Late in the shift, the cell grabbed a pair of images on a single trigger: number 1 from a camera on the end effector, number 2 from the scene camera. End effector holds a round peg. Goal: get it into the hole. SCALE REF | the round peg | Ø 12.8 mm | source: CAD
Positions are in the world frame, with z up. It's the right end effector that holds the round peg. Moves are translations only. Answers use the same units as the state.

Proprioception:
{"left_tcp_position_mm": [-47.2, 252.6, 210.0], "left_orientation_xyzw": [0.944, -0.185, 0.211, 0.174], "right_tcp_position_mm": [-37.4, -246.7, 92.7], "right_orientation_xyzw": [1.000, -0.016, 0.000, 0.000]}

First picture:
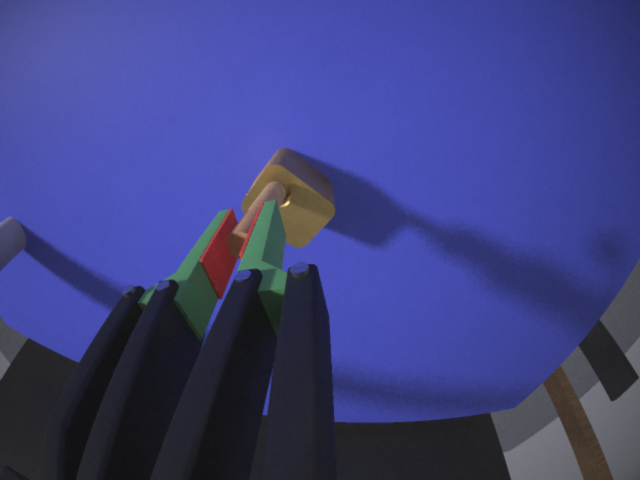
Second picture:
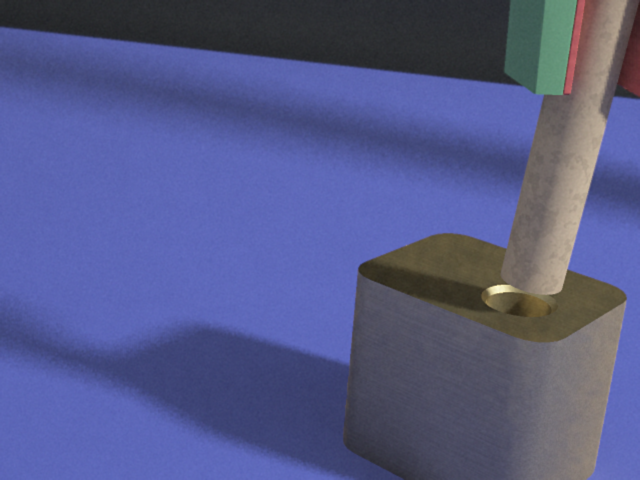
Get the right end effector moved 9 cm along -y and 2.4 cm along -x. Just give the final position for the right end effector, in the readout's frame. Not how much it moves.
[-61.4, -336.7, 92.7]
